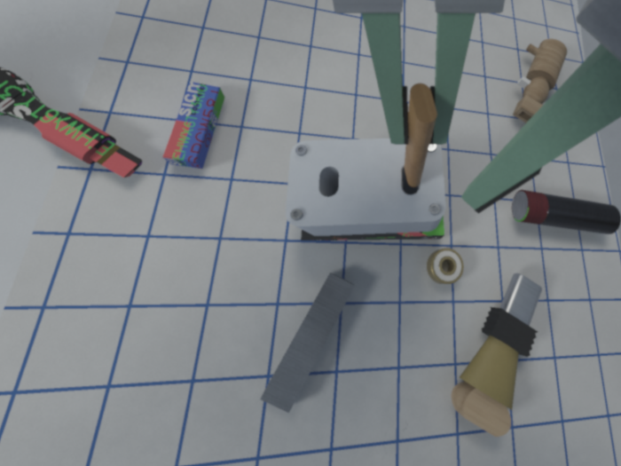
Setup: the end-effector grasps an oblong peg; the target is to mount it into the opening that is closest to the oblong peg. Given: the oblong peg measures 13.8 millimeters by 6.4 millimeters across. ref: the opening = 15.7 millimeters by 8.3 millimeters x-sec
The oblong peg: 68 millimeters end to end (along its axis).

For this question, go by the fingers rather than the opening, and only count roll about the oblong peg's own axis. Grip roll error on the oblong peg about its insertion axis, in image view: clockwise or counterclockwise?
counterclockwise
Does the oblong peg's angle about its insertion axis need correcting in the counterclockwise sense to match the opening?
No.
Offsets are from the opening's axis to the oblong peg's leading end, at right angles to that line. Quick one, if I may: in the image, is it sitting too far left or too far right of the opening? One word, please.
right
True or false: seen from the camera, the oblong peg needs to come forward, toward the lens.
True
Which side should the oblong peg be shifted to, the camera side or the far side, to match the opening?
The camera side, 2.6 mm.
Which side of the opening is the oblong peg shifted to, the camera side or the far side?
The far side, 2.6 mm.
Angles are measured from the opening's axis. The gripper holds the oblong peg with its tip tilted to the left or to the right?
The tip is tilted to the left.
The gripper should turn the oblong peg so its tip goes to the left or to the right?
So the tip goes to the right.
